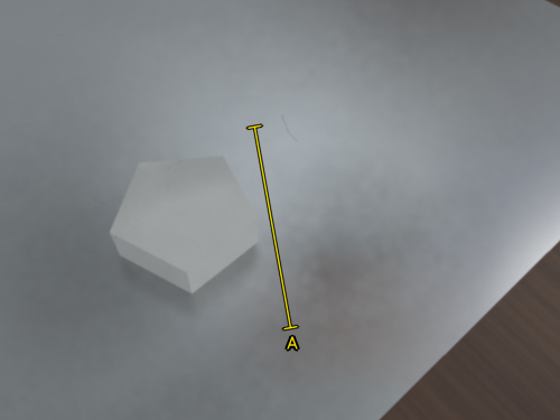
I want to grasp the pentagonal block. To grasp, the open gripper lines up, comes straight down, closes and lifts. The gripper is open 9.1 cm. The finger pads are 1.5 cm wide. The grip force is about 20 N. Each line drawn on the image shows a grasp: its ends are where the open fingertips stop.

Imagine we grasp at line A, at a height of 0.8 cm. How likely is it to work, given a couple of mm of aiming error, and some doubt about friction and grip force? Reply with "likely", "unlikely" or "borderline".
unlikely
